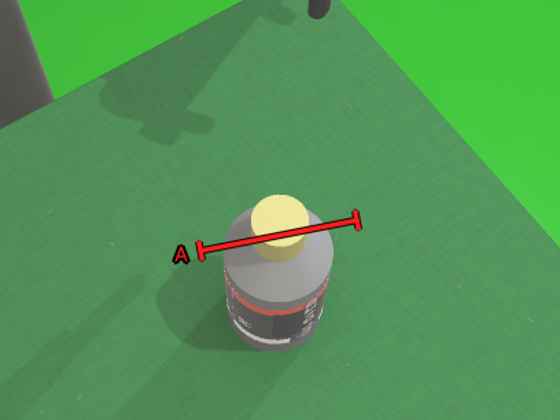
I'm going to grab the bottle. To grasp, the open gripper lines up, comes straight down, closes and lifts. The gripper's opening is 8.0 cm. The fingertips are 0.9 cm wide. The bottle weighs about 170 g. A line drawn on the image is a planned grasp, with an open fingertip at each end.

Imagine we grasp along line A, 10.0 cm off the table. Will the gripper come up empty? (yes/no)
no
